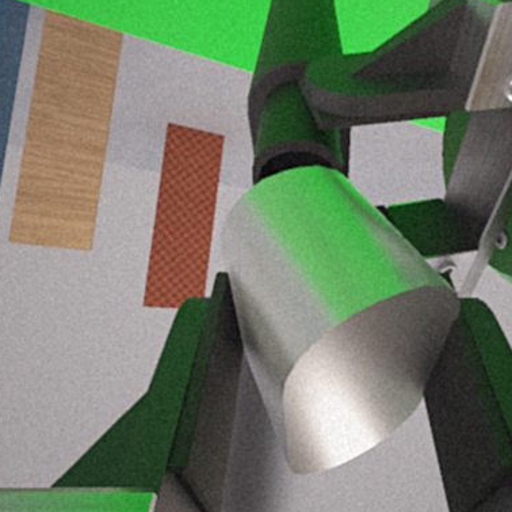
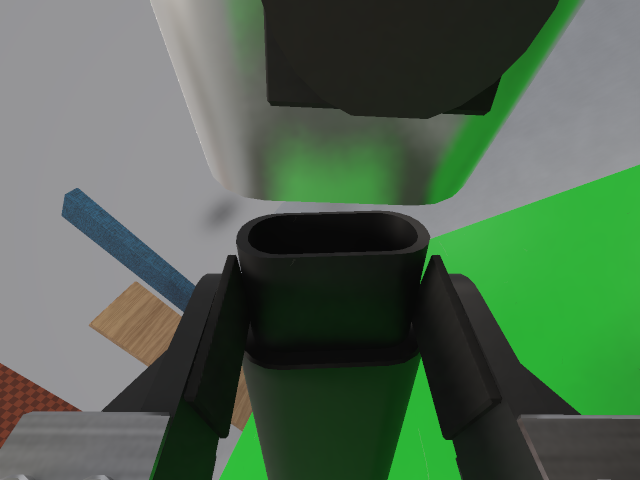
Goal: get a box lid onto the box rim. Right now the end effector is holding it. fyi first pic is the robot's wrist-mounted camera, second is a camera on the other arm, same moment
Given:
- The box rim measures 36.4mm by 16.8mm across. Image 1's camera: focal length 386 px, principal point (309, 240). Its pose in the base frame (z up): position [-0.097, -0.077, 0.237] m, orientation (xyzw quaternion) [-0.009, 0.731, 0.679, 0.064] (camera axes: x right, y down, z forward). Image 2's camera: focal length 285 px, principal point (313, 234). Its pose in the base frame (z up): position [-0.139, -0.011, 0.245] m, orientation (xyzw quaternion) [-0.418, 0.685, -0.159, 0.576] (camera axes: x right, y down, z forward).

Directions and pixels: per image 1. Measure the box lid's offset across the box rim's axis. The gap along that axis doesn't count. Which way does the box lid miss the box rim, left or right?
left
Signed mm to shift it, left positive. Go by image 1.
-1 mm
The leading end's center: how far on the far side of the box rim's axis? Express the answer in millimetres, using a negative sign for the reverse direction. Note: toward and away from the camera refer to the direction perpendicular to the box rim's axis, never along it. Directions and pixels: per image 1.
-1
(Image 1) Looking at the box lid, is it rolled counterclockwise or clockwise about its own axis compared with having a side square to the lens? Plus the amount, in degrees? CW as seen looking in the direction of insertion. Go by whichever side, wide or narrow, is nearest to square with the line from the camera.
Clockwise, 19°
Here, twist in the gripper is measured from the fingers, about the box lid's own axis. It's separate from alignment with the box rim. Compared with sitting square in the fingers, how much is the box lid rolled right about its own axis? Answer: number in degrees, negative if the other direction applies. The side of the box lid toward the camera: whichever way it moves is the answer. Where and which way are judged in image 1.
0
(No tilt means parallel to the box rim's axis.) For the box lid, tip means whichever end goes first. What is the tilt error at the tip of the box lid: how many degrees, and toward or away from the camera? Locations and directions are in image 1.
4° away from the camera
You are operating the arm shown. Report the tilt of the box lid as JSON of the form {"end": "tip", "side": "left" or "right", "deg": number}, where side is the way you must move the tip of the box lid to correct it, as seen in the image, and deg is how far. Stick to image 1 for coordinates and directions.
{"end": "tip", "side": "right", "deg": 25}
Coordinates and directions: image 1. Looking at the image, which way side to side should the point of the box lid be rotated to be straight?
Right
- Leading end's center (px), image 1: (293, 274)
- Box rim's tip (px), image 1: (300, 219)
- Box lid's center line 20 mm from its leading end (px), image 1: (350, 370)
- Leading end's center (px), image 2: (337, 152)
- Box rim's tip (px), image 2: (332, 231)
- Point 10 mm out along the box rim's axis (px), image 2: (333, 181)
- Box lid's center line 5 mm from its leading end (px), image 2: (341, 126)
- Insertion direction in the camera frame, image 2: [0.01, 0.86, 0.51]
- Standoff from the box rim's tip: 15 mm
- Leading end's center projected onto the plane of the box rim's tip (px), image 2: (335, 228)
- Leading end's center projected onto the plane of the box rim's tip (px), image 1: (295, 217)
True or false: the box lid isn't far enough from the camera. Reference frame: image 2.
False
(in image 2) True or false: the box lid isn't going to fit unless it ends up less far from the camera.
True
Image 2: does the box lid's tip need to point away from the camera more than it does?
no
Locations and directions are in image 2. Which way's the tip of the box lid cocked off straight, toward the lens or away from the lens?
Away
